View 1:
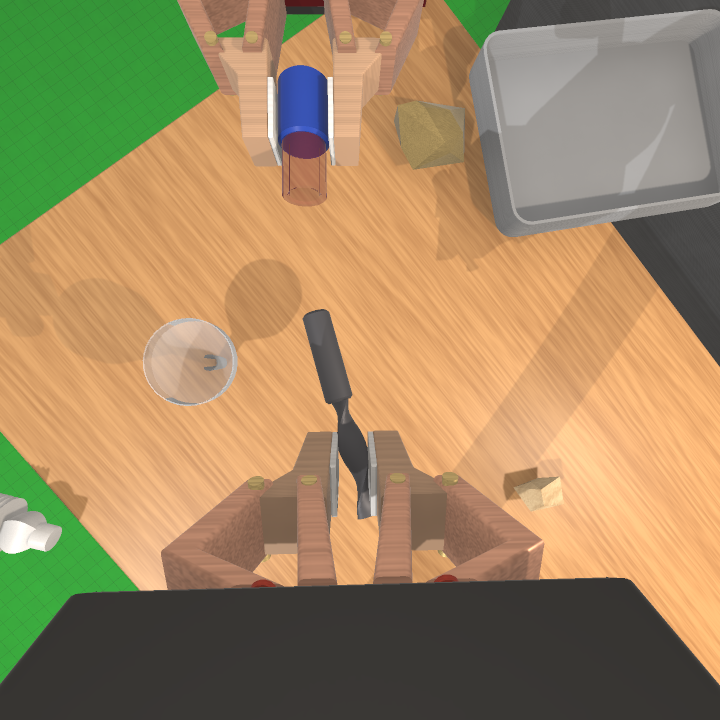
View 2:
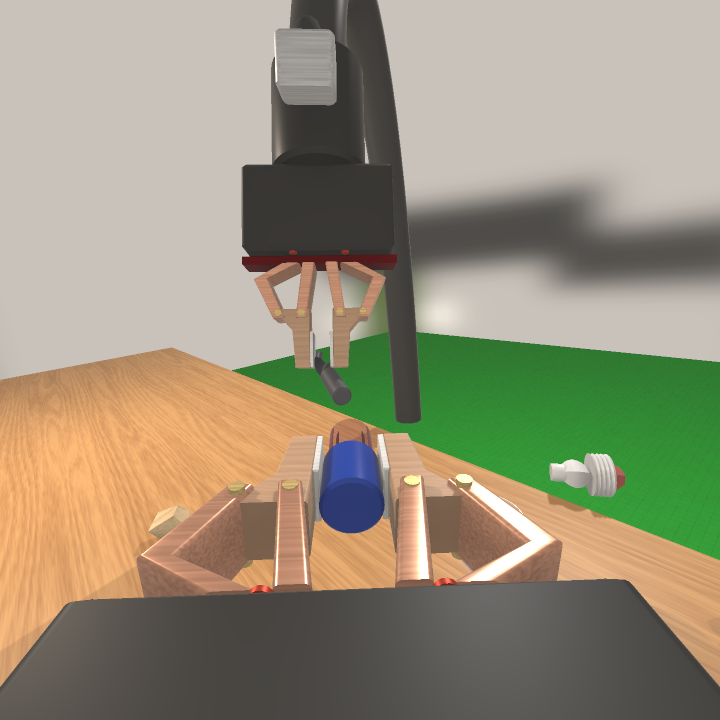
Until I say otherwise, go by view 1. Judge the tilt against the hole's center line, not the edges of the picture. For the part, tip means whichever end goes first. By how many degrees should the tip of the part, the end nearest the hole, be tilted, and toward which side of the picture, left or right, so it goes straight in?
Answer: 15° to the right
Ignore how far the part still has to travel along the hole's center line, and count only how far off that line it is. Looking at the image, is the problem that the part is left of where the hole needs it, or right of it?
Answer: It's right of it.
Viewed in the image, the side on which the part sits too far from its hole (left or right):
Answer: Right
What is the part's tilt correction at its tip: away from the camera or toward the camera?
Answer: The tip needs 4° toward the camera.
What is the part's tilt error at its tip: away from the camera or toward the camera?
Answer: The tip is off by 4° away from the camera.
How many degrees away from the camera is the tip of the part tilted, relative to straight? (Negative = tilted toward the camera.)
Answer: 4°
